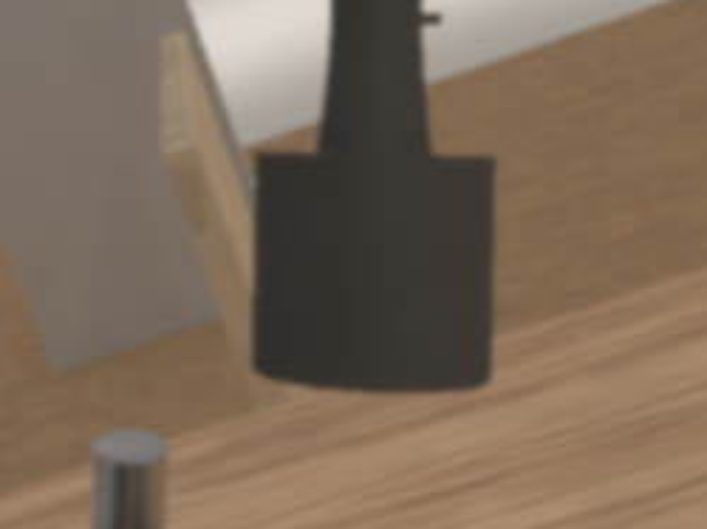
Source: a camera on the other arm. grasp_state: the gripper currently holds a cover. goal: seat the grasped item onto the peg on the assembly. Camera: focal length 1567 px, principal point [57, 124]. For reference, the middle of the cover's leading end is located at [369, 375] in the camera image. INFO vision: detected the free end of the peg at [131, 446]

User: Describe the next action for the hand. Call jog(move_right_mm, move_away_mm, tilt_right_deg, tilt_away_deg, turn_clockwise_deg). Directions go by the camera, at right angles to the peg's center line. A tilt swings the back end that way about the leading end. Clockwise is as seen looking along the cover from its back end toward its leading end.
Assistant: jog(-17.1, -5.4, 2, -14, 0)
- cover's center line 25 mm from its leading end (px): [375, 37]
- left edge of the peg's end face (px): [93, 442]
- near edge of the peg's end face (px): [127, 462]
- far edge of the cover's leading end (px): [363, 358]
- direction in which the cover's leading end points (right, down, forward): [-0.02, 1.00, -0.01]
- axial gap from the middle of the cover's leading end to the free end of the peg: 4.8 mm
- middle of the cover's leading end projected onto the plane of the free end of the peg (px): [365, 434]
